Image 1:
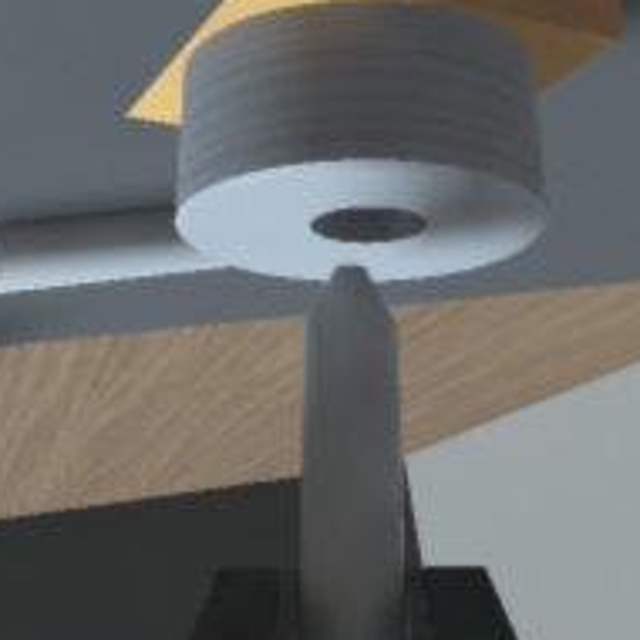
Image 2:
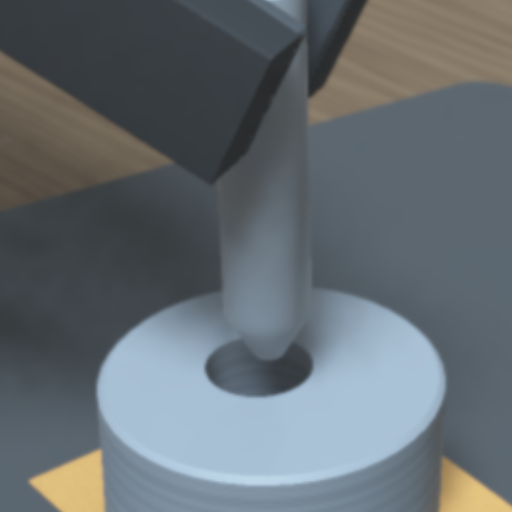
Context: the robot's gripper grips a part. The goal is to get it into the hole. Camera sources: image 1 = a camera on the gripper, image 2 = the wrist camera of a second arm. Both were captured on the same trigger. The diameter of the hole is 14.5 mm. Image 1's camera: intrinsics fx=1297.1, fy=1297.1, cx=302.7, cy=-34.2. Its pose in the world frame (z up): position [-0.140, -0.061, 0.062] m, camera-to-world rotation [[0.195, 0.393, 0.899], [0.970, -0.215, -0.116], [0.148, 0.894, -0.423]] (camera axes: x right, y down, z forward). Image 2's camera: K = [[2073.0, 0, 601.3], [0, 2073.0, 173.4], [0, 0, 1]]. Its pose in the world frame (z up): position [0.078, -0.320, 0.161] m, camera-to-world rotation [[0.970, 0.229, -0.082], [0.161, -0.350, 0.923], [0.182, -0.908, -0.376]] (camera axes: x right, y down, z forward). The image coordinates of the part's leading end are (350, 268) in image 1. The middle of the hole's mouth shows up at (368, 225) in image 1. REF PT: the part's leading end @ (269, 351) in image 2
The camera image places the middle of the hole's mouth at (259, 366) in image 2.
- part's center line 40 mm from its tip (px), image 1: (352, 635)
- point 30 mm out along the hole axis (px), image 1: (375, 487)
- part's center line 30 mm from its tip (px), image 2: (263, 153)
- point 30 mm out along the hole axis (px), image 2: (256, 171)
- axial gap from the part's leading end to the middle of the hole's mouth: 4.6 mm
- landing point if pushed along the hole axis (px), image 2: (269, 380)
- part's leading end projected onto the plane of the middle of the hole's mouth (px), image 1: (349, 232)
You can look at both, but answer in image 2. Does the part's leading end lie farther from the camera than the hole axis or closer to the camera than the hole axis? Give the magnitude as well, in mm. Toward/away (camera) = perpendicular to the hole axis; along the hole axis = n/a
closer, 3.3 mm
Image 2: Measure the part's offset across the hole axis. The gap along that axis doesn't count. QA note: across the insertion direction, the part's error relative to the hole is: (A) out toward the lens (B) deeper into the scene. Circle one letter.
A
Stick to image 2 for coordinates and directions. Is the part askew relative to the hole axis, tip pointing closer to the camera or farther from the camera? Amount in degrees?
farther, 0.3 degrees
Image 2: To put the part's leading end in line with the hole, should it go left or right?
left
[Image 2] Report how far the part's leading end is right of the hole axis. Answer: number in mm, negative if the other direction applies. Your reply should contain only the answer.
1.3
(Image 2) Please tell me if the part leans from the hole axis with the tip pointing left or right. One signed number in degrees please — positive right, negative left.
0.8
